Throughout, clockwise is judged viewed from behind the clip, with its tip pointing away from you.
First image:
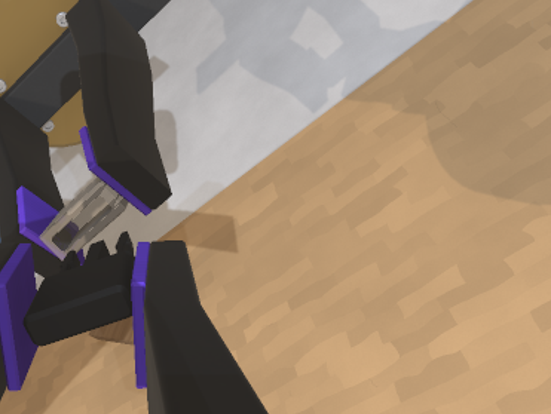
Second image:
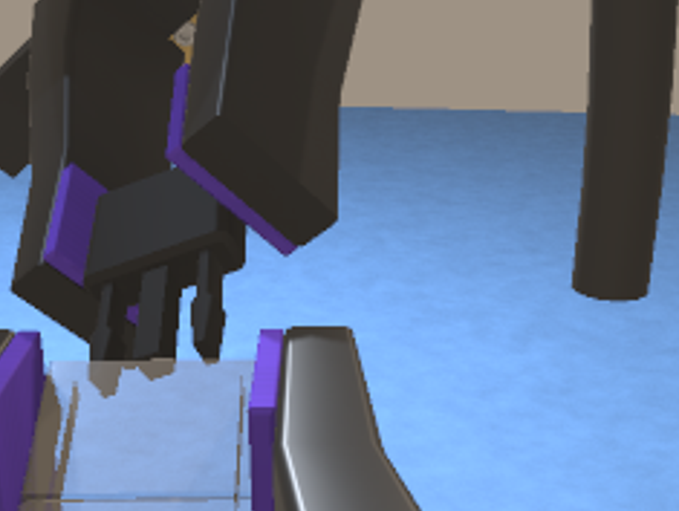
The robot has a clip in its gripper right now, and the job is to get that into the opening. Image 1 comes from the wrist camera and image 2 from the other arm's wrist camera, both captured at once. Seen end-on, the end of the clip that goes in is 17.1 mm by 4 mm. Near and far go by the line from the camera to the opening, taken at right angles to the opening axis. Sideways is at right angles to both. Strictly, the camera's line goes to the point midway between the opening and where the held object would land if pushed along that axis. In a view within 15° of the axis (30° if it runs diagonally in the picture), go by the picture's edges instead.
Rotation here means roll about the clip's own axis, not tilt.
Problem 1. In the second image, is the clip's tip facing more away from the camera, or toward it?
Toward
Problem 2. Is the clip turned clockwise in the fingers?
No
